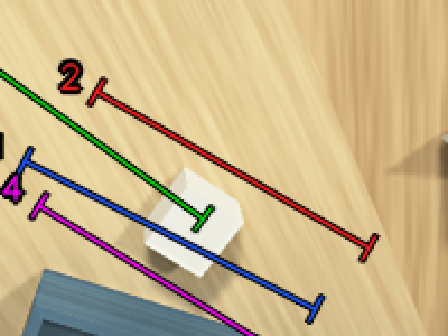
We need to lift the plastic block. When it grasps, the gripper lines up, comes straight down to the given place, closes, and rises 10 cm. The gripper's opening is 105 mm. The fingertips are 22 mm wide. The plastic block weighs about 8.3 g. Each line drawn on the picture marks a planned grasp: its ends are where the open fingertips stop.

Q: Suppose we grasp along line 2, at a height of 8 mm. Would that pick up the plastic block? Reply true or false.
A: false
